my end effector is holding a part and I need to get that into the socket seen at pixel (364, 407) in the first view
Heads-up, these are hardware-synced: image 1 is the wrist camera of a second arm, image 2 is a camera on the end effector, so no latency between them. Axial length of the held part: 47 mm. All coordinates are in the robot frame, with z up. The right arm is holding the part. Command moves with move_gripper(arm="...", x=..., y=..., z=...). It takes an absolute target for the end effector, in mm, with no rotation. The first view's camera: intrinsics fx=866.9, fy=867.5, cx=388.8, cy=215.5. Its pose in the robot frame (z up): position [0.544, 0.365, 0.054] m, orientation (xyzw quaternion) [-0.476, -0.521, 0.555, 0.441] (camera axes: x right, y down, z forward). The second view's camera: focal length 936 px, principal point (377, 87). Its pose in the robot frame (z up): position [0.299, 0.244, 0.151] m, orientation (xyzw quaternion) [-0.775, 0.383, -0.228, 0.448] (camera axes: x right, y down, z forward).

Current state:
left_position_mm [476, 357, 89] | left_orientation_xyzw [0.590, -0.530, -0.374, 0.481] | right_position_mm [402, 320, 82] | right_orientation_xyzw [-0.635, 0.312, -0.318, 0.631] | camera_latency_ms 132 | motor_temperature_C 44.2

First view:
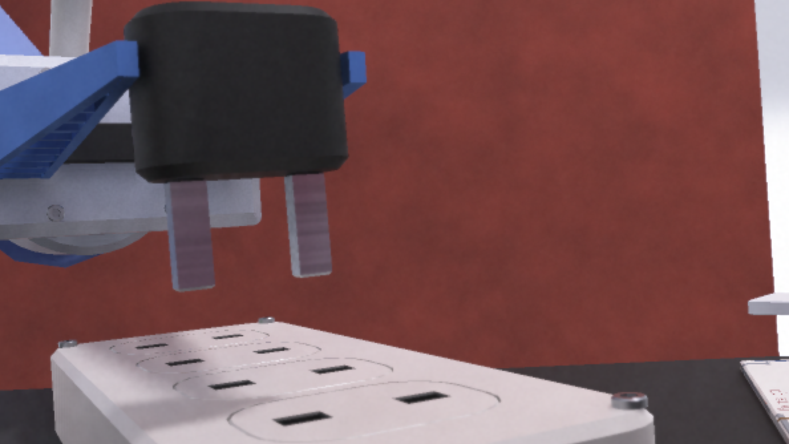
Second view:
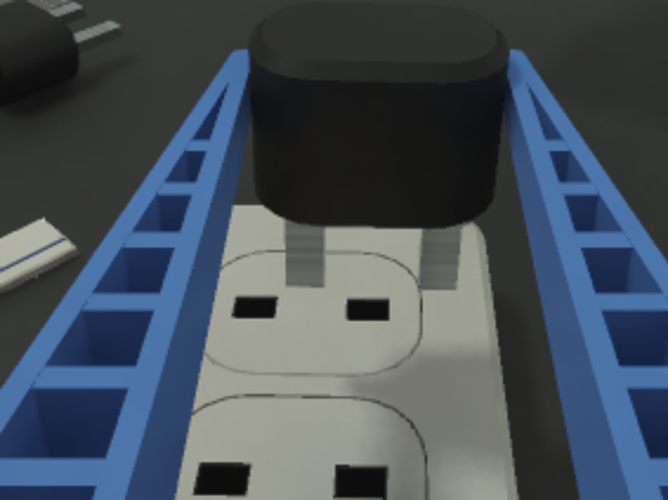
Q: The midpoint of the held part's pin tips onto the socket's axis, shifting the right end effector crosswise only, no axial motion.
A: move_gripper(arm="right", x=408, y=339, z=82)
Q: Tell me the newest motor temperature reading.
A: 44.2 C
